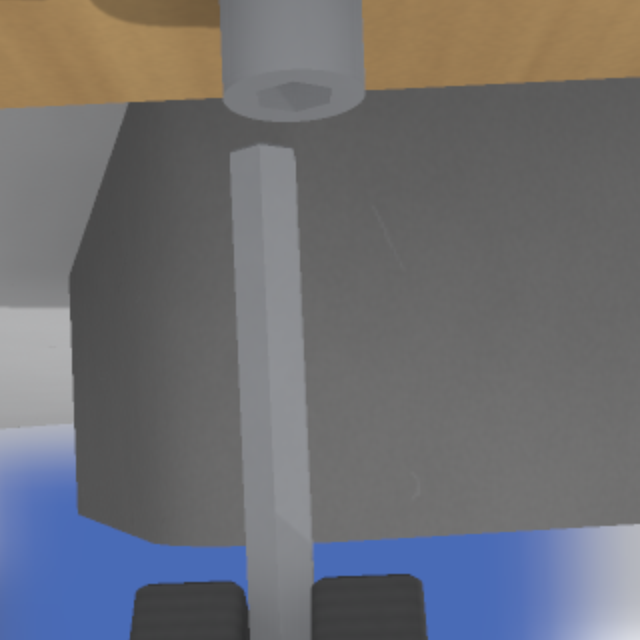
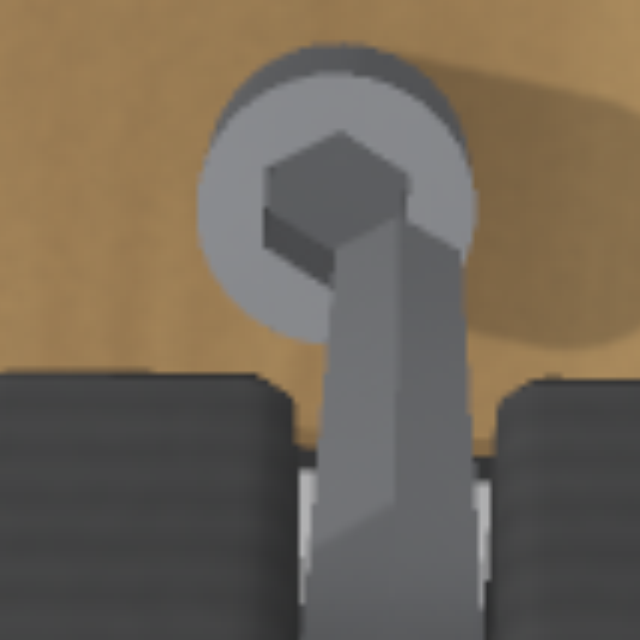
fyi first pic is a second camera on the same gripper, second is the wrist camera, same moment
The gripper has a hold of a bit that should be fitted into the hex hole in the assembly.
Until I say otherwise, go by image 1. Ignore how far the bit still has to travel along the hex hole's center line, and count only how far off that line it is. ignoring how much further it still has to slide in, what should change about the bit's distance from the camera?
make it farther

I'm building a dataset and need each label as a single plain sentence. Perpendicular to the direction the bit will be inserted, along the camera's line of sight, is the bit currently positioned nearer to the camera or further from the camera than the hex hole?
It is positioned nearer to the camera.

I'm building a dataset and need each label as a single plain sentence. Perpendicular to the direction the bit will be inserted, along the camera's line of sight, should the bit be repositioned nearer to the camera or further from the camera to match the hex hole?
It should be repositioned further from the camera.

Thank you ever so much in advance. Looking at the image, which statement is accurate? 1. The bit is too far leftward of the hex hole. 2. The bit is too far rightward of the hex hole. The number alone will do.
1

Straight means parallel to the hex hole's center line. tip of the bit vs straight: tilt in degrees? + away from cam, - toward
+2°

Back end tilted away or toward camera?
toward
